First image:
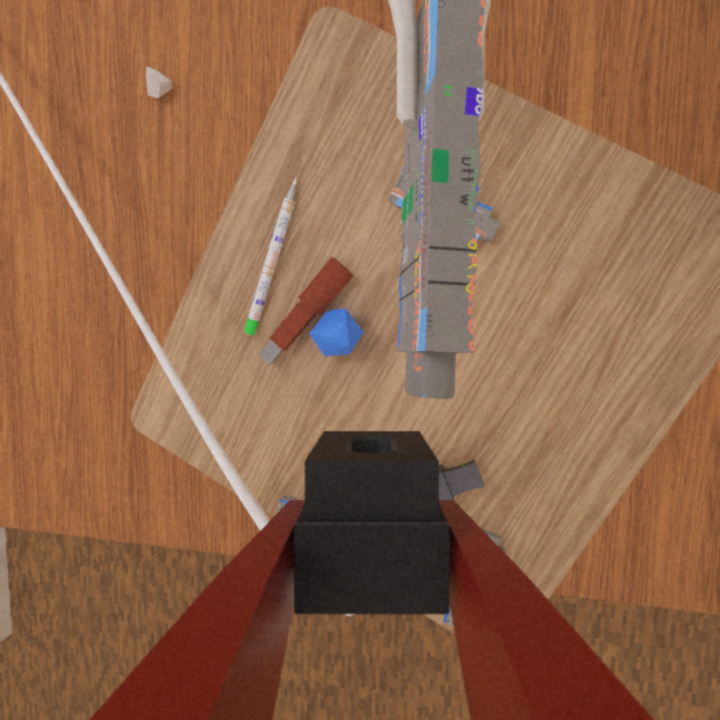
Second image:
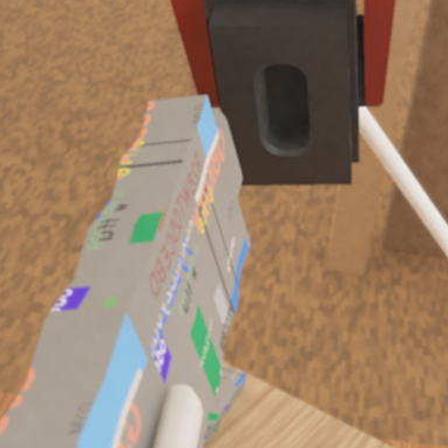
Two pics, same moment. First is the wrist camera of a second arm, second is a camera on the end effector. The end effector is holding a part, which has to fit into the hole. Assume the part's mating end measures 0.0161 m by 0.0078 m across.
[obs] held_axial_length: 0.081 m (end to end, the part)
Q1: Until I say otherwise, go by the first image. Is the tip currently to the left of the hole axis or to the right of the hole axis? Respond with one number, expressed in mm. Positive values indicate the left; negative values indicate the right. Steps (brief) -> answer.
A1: Tip at (428, 395), hole at (371, 443)
Gap along the axis ≈ 9.5 mm
Pushed straight in, it lands at (428, 441)
Its miss has a component of 56.5 px to the right
Scale that way ≈ 4.92 px/mm
Offset = 56.5 / 4.92 = 11.5 mm
=> -11.5

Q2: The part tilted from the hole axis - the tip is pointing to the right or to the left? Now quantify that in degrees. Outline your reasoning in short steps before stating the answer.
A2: Tip at (428, 395)
50 mm back along its center line: (436, 152)
If it were straight, that would be at (428, 152)
The difference has a component of 8.8 px to the right
At about 4.89 px/mm, that's 8.8 / 4.89 = 1.8 mm
Its tail end leans asin(1.8 / 50) = 2° that way, so its tip points to the left
=> 2° left

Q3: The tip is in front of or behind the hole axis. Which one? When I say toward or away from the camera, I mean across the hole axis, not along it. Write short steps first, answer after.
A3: The first image: tip at (428, 395), hole at (371, 443)
The second image: tip at (212, 149), hole at (285, 110)
Let g be the gap along the axis, d the offset away from the first image's camera, and s the offset to the right in the first image
s ≈ 11.5 mm
In the first image it looks 9.7 mm out along the axis: 0.98 g + 0.19 d - 0.01 s = 9.7
In the second image it looks 8.2 mm out along the axis: 0.48 g + 0.87 d + 0.12 s = 8.2
Solving: g = 9.5 mm, d = 2.6 mm
=> Behind

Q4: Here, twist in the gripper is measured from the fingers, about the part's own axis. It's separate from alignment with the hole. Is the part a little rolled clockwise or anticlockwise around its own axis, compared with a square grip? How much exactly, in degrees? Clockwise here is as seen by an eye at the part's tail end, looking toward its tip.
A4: 7° anticlockwise

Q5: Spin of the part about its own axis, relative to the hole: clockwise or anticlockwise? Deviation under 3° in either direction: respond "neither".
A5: Anticlockwise
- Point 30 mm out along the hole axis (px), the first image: (371, 294)
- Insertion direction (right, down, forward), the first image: [0.00, 1.00, 0.00]
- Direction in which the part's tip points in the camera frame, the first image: [-0.04, 1.00, 0.00]
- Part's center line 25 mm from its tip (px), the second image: (183, 238)
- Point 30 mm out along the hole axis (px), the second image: (271, 209)
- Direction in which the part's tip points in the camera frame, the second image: [0.00, -0.66, 0.75]
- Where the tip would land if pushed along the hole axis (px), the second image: (220, 120)
